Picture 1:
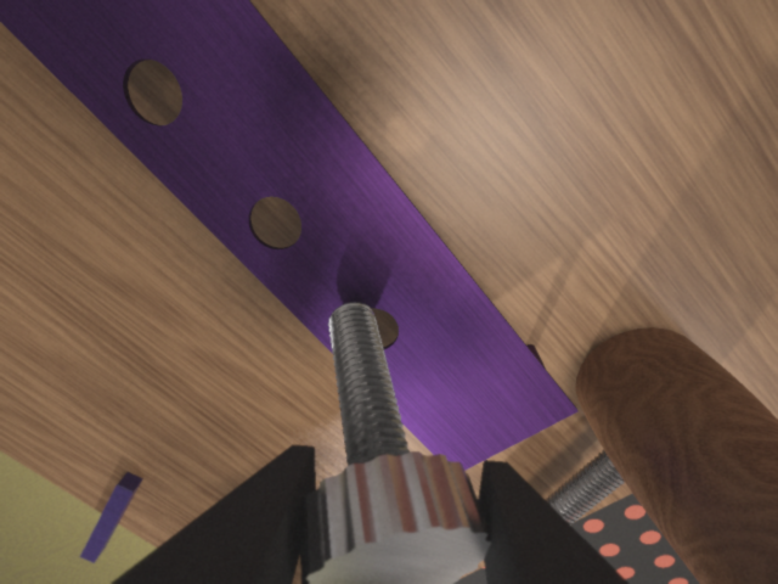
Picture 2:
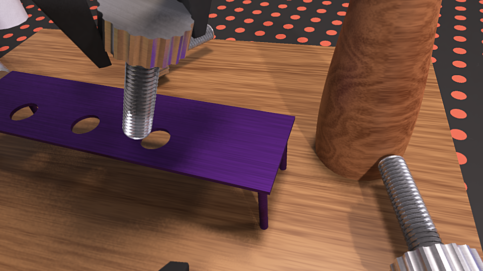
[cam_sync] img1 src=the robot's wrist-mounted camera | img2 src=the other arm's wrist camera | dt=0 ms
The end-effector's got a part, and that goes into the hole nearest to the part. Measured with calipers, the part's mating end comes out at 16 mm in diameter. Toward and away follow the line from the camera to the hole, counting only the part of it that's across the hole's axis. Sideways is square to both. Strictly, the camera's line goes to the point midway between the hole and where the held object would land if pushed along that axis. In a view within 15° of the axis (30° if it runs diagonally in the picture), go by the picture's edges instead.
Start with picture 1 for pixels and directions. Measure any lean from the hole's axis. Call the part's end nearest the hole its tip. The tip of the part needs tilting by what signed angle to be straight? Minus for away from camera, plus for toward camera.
-10°
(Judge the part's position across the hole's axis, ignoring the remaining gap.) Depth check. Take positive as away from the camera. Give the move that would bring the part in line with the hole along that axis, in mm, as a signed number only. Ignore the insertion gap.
+5.0
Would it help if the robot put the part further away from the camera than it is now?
Yes
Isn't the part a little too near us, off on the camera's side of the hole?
Yes
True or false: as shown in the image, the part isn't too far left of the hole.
False
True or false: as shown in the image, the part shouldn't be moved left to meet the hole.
True
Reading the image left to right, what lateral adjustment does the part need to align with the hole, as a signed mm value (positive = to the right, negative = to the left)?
+8.5 mm
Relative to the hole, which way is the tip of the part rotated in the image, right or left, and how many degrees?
Left, 18 degrees
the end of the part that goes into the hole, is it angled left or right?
left
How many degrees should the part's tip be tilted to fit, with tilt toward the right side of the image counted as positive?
18°
